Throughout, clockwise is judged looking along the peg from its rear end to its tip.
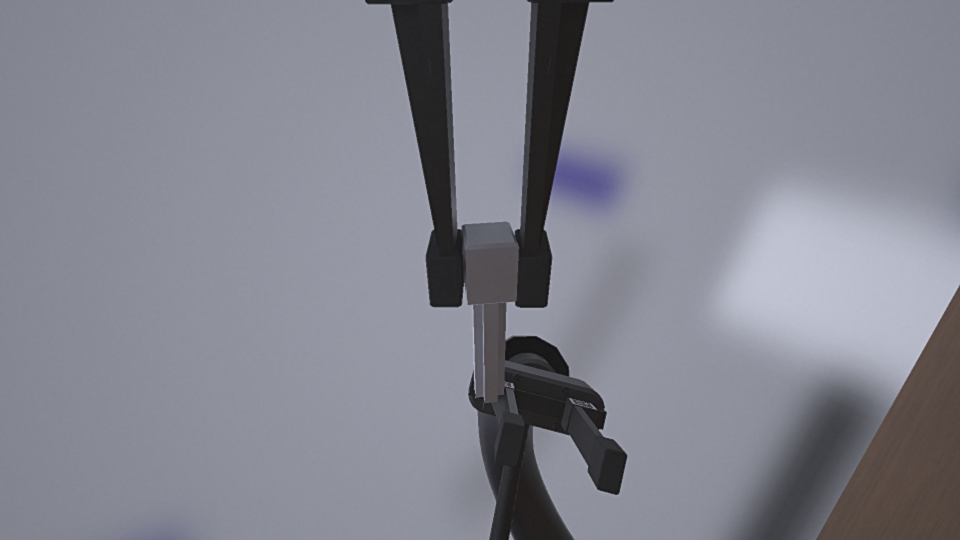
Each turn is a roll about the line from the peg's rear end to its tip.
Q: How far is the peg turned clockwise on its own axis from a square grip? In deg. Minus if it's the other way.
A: -8
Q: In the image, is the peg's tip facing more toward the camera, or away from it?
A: Away
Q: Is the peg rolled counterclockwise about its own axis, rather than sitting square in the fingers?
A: Yes
